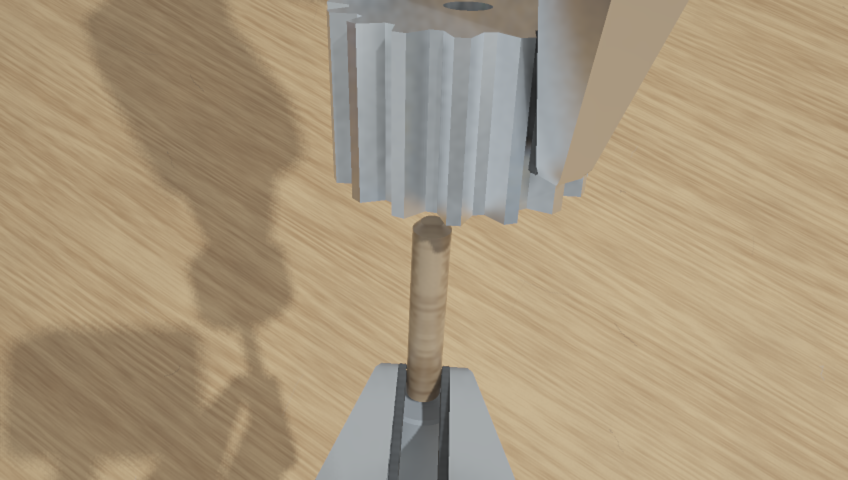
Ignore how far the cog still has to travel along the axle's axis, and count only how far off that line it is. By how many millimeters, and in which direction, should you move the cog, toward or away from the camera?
1 mm away from the camera
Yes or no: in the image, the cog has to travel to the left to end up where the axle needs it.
Yes
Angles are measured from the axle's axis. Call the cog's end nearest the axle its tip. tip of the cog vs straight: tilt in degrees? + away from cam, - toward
-2°
